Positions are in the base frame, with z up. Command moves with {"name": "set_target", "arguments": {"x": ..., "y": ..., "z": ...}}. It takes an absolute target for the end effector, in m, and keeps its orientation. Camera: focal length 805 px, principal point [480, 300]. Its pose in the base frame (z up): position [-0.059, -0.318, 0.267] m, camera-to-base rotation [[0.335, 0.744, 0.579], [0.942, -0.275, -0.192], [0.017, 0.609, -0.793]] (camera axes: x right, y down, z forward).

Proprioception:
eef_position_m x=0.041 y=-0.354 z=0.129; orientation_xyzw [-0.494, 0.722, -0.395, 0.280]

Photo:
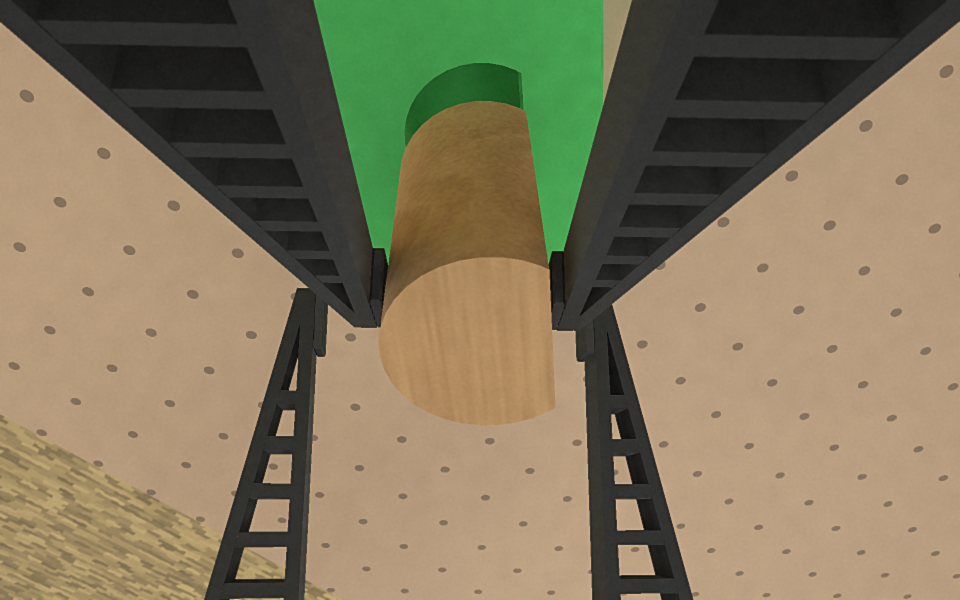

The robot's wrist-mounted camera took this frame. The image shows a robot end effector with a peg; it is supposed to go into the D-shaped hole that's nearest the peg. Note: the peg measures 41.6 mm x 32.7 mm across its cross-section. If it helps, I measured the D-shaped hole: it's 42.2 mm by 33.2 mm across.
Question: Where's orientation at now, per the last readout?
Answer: [-0.494, 0.722, -0.395, 0.280]

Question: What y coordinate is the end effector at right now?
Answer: -0.354 m

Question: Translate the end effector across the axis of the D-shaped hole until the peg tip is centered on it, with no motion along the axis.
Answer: {"name": "set_target", "arguments": {"x": 0.041, "y": -0.354, "z": 0.129}}
